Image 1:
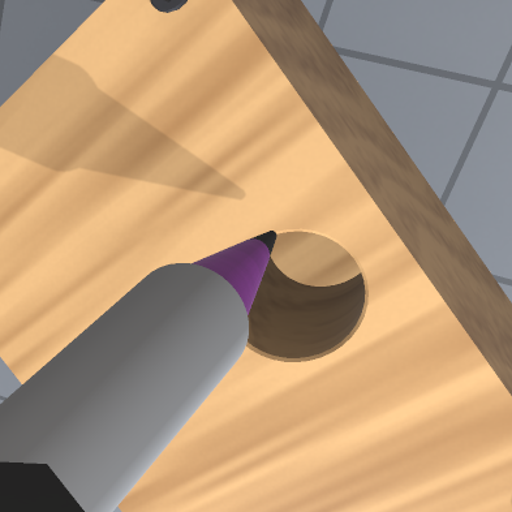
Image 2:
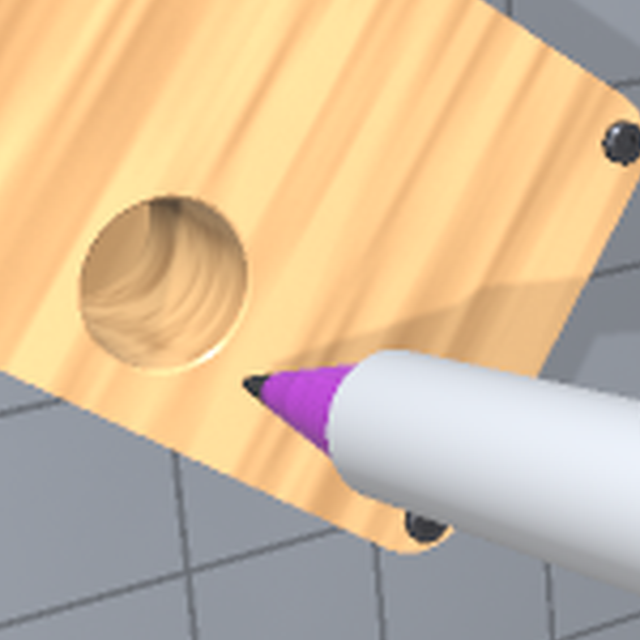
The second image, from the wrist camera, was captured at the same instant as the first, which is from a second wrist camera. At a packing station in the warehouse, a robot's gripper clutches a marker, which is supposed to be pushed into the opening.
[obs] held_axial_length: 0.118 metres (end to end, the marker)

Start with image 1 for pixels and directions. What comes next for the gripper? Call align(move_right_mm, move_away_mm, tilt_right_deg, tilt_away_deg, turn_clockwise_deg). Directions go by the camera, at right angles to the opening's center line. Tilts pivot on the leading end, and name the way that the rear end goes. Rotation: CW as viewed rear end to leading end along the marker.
align(7.1, 10.2, 6, -8, 0)

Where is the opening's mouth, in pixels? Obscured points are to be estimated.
(292, 297)

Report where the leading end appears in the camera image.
(271, 235)

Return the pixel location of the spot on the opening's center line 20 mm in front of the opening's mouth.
(270, 343)

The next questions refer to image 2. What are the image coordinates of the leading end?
(247, 383)

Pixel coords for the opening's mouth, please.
(167, 285)

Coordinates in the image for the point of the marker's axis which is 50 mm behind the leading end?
(502, 456)

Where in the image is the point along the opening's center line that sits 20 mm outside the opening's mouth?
(228, 327)

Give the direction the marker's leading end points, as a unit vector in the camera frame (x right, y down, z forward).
[-0.54, 0.01, 0.84]

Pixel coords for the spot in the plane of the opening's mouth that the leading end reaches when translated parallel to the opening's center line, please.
(221, 363)

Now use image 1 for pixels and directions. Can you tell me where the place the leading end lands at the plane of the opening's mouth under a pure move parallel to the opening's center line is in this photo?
(281, 220)

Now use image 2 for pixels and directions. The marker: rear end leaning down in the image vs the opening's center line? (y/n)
no

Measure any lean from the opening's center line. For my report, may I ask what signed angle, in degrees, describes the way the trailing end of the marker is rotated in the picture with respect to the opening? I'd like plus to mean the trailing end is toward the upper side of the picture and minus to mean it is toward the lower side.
+7°
